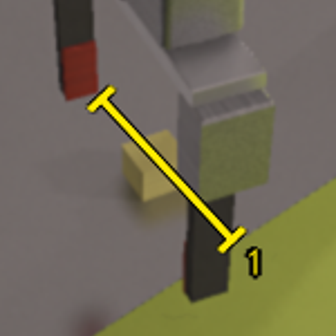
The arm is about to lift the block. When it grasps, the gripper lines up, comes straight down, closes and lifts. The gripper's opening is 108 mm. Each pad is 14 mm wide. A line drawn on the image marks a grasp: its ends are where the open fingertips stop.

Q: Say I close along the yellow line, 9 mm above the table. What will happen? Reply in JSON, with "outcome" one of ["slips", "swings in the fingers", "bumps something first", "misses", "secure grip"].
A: {"outcome": "secure grip"}
